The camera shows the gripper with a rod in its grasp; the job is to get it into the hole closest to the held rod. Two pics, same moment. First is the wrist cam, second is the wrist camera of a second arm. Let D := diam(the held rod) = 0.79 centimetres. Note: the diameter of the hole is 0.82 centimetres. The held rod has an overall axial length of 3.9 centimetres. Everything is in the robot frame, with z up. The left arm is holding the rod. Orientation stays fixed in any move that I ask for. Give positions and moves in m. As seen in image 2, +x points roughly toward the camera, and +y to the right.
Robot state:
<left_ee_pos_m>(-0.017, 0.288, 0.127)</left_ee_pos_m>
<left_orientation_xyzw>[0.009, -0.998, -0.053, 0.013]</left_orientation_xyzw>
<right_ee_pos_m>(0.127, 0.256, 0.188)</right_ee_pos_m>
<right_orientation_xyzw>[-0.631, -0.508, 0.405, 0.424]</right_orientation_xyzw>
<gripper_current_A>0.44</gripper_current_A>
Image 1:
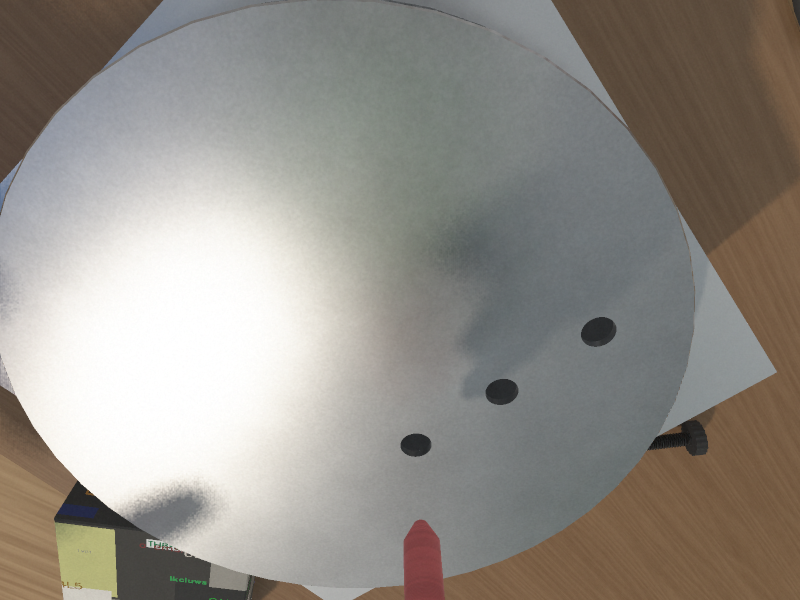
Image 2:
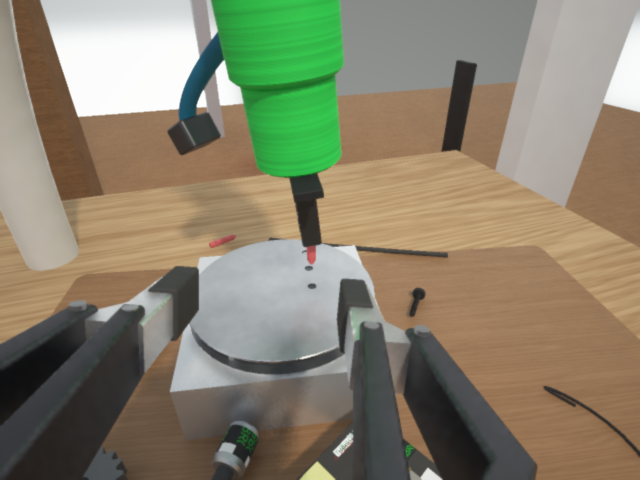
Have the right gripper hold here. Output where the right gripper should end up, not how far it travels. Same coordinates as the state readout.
(0.127, 0.256, 0.188)
